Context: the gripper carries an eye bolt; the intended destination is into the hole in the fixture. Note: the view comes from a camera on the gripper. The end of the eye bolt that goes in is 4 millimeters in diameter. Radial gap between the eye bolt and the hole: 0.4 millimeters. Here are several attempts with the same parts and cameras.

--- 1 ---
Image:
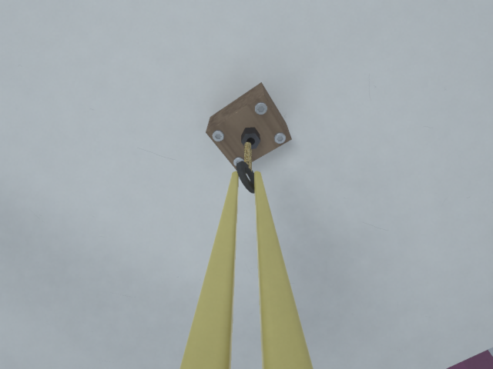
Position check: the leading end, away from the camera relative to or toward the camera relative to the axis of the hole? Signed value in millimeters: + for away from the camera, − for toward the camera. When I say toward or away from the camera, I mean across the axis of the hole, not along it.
2.0

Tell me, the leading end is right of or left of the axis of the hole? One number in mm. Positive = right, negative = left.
-1.8

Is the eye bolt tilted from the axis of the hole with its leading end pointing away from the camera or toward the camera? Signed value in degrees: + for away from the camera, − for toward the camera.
0

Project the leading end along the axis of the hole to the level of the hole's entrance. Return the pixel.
(247, 144)

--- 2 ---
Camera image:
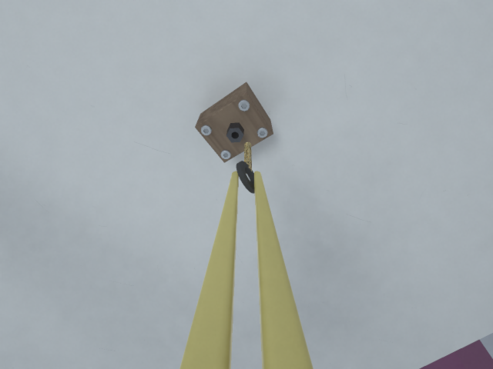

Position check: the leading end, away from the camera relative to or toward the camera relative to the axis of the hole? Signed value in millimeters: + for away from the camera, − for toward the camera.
-2.1

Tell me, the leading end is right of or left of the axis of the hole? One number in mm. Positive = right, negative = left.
7.9

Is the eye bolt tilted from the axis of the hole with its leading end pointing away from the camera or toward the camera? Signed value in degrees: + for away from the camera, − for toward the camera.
0

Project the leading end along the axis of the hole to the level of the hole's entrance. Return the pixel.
(247, 132)

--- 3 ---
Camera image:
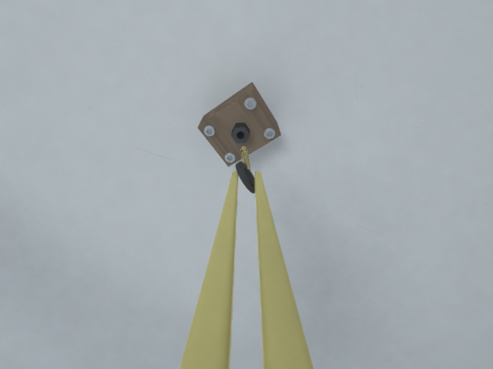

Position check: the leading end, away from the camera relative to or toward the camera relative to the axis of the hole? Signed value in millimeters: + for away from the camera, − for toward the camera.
5.8

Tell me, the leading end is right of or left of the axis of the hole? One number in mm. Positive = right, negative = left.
2.3

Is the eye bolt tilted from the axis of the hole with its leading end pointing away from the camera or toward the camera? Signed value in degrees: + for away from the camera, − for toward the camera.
0

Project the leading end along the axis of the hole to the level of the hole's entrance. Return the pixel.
(244, 144)

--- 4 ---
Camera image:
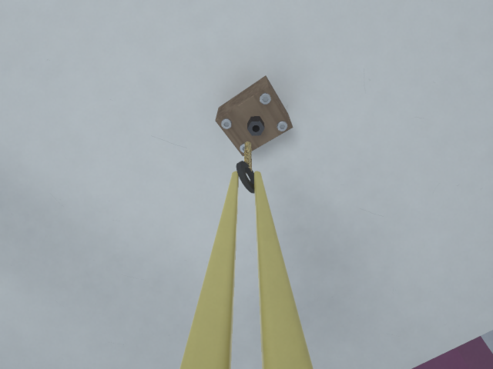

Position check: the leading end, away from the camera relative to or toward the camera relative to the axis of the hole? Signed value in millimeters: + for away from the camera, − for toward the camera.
0.5

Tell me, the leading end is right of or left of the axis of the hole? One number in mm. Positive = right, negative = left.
-5.3

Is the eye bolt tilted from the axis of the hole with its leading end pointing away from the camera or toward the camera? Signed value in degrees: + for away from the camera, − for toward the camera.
0

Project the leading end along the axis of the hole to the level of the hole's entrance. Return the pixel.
(247, 129)

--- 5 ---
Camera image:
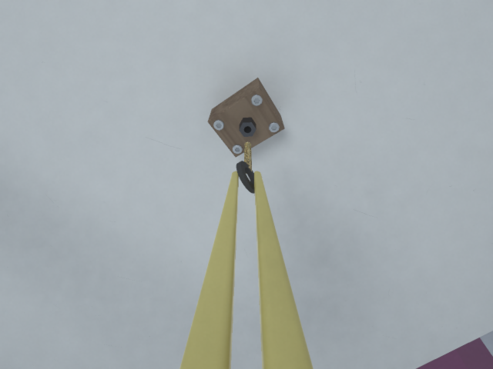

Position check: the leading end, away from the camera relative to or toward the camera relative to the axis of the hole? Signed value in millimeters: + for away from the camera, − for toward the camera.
0.0

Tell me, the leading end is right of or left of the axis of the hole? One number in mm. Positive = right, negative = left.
0.0

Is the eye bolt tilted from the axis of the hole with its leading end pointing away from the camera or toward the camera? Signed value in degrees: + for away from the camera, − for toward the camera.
0

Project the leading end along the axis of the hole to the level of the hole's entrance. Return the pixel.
(247, 129)

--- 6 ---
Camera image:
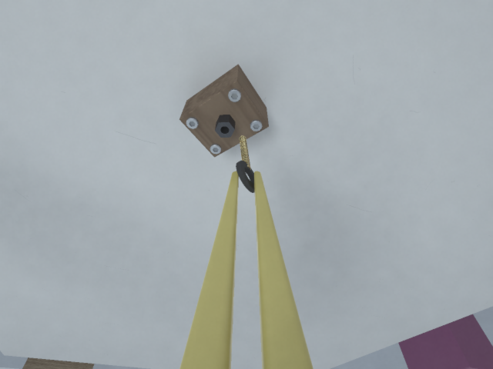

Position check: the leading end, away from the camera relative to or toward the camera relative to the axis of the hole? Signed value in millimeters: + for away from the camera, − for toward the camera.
3.9

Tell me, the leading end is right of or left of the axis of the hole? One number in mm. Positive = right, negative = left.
10.2

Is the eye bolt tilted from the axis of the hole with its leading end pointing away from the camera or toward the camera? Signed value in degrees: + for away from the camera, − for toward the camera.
1

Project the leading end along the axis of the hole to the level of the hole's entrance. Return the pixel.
(242, 137)
